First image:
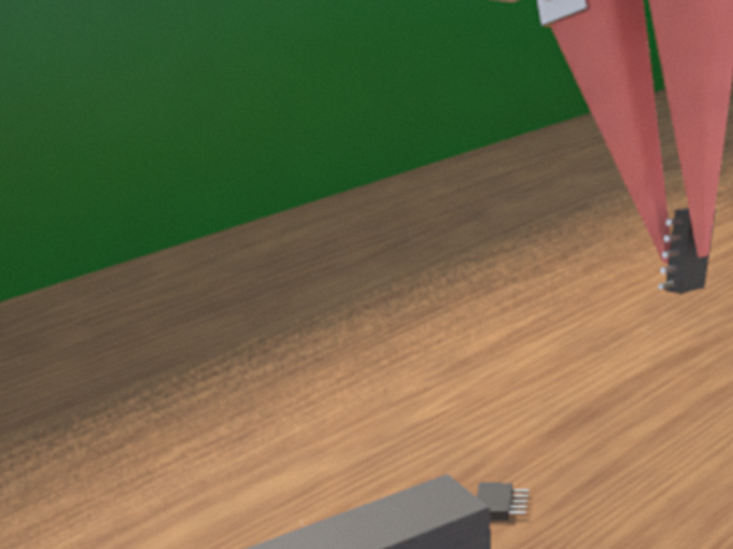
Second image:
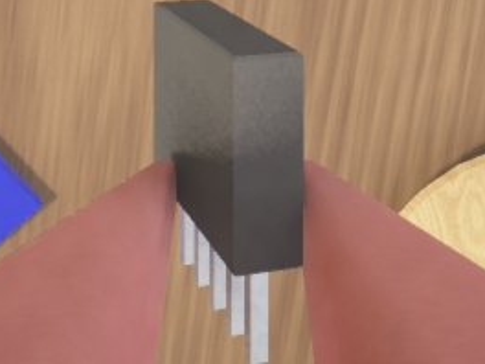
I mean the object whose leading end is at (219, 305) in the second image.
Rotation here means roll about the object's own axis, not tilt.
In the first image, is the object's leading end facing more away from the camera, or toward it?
toward

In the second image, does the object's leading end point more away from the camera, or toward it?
away

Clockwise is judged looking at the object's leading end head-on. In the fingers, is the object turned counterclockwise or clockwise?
clockwise
